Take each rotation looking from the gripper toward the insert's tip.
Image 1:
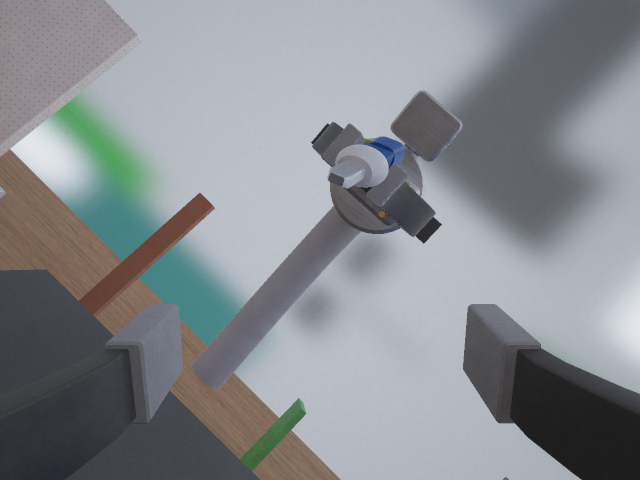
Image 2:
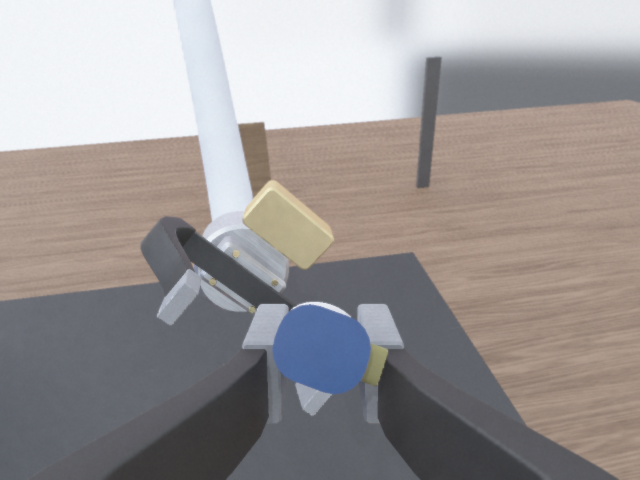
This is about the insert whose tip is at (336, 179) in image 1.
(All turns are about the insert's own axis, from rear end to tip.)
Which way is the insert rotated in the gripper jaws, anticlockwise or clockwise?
clockwise
